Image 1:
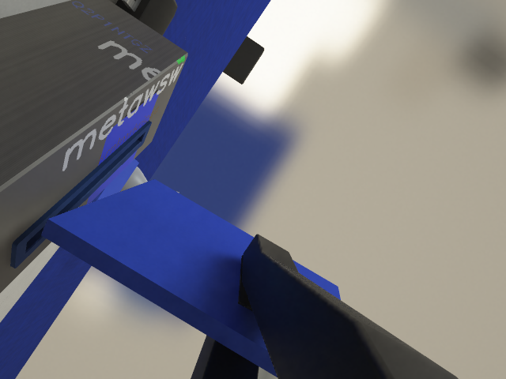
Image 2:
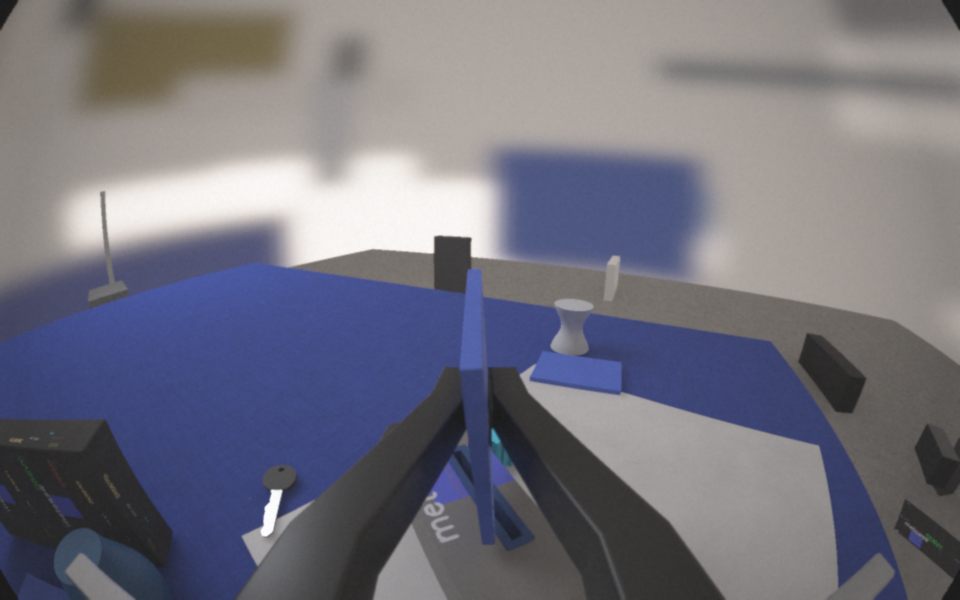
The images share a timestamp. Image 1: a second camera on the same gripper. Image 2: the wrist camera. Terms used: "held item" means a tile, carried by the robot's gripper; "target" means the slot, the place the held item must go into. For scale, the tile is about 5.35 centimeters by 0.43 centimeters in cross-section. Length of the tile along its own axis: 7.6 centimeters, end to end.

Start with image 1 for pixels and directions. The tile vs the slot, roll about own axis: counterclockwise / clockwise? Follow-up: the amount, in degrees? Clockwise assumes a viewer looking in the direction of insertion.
26° clockwise
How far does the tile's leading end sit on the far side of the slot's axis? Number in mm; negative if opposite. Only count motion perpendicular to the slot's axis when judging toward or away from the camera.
-2
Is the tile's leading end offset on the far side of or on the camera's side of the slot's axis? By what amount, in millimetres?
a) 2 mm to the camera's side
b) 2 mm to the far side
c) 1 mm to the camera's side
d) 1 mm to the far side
a
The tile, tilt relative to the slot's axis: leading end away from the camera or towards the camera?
Away
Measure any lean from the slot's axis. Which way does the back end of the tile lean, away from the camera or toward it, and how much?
Toward the camera, 9 degrees.
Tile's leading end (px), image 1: (111, 199)
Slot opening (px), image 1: (96, 181)
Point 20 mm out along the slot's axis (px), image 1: (156, 216)
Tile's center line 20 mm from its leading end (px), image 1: (171, 234)
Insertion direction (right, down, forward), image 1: [-0.84, -0.53, -0.12]
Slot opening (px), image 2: (483, 490)
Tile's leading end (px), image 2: (487, 483)
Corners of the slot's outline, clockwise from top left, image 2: (452, 452), (461, 450), (523, 535), (511, 540)
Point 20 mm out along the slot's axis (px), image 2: (484, 455)
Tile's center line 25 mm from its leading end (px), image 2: (483, 443)
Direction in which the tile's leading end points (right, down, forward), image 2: [0.06, 0.90, 0.42]
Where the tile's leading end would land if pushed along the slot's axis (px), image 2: (486, 495)
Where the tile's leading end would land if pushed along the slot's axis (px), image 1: (90, 187)
